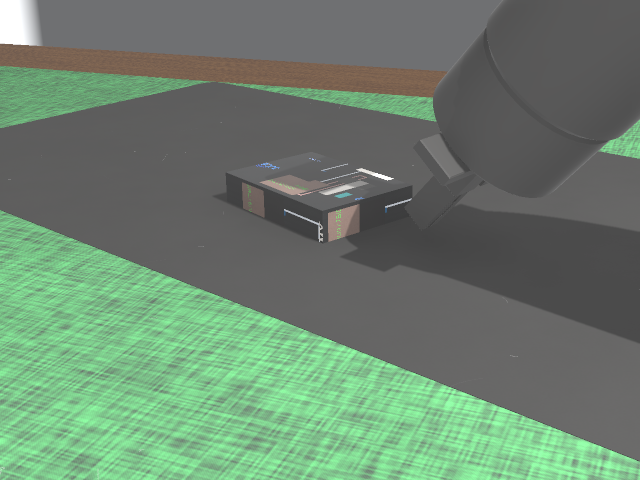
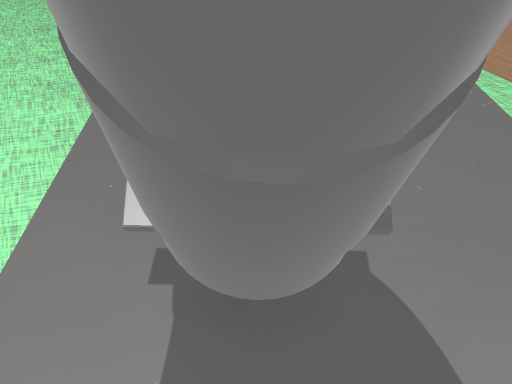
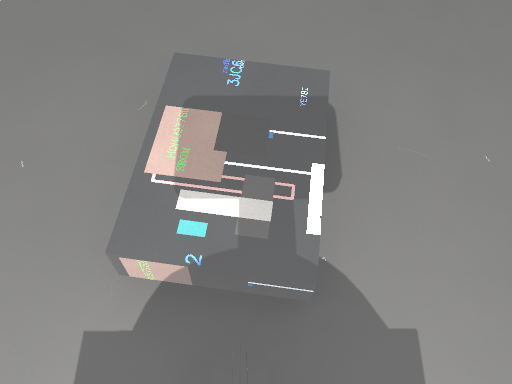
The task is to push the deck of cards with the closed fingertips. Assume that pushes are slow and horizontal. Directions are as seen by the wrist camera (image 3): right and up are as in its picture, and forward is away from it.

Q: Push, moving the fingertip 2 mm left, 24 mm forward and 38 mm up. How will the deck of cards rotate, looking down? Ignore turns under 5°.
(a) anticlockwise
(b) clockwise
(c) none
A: c

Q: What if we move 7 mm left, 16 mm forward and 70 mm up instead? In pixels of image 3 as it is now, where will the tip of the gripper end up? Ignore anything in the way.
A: [216, 100]

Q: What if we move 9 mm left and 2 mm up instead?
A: [204, 359]
